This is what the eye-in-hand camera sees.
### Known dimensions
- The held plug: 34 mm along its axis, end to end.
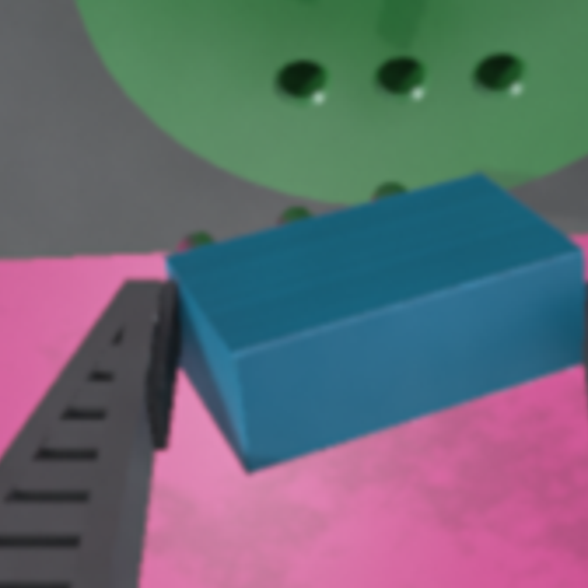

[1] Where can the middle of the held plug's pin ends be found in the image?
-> (295, 224)
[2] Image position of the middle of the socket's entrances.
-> (402, 79)
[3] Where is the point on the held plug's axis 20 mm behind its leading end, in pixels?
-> (363, 297)
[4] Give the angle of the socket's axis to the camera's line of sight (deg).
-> 37.7
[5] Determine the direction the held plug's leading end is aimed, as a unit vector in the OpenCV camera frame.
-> [-0.41, -0.26, 0.88]
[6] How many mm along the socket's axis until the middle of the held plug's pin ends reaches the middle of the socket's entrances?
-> 14 mm
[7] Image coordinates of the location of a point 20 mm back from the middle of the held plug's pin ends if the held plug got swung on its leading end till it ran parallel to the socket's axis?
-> (300, 355)
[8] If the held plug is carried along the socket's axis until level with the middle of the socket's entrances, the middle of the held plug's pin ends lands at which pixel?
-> (291, 147)
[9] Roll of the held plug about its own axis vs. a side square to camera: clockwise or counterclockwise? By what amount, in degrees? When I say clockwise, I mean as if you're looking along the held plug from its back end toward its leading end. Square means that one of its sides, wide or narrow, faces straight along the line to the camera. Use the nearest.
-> 33.0° clockwise
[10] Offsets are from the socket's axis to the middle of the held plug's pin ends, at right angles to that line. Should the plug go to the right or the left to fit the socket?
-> It should go to the right.
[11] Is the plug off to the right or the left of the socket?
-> It's off to the left.
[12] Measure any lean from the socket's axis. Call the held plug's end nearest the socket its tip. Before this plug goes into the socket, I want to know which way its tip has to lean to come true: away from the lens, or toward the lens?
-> Toward the lens
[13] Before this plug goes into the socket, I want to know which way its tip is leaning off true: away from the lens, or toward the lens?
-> Away from the lens
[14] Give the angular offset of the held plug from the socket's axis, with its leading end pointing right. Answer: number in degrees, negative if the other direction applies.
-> -20.9
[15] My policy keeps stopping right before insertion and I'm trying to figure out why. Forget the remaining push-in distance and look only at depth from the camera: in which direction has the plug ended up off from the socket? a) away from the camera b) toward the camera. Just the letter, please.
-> a
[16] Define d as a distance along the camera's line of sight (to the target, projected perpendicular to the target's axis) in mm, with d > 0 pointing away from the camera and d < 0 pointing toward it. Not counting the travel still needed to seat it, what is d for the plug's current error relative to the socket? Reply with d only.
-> 9
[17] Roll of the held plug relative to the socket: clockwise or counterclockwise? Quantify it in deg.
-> 1.0° counterclockwise
